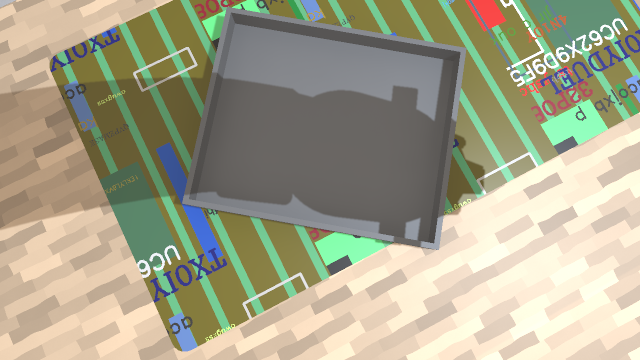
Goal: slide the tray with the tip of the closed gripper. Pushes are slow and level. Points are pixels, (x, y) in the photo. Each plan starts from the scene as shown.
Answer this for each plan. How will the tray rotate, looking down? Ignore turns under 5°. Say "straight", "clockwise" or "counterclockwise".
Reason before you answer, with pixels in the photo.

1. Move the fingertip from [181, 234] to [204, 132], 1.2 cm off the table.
Center of mass: [328, 128]
Looking along the push, its line passes 9.1 cm left of the center of mass.
Pushing on the left turns it clockwise.
Answer: clockwise

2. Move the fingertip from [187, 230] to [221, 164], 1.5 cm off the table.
Center of mass: [328, 128]
Looking along the push, its line passes 5.8 cm left of the center of mass.
Pushing on the left turns it clockwise.
Answer: clockwise

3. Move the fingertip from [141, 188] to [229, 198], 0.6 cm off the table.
Center of mass: [328, 128]
Looking along the push, its line passes 6.3 cm right of the center of mass.
Pushing on the right turns it counterclockwise.
Answer: counterclockwise
